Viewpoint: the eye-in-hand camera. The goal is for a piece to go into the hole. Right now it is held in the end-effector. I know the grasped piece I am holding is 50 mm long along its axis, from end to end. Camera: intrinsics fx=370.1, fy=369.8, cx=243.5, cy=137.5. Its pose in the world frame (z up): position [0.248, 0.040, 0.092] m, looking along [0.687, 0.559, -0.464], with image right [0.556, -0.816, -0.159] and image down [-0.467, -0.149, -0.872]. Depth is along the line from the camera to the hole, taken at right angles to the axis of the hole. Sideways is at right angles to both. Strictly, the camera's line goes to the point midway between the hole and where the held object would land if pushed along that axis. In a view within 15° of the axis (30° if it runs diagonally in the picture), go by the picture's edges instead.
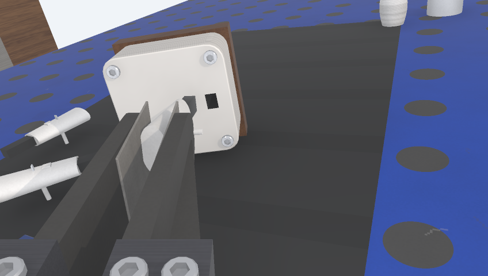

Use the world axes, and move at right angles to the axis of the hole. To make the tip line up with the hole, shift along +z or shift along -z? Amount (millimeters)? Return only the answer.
1.8 mm -z

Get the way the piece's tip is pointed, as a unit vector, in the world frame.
[0.87, 0.49, -0.10]

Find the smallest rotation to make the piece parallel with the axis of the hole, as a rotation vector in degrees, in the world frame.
[3, -5, 3]

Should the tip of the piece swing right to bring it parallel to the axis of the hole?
No

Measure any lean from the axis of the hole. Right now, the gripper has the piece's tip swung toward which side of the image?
Right

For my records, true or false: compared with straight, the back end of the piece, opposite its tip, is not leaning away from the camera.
True

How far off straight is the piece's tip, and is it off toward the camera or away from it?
3°, away from the camera
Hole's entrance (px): (211, 101)
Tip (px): (190, 103)
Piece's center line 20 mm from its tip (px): (179, 118)
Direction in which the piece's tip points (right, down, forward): [0.10, -0.39, 0.91]
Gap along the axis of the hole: 3.7 mm
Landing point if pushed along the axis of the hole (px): (192, 100)
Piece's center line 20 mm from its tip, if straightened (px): (182, 123)
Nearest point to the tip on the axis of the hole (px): (210, 104)
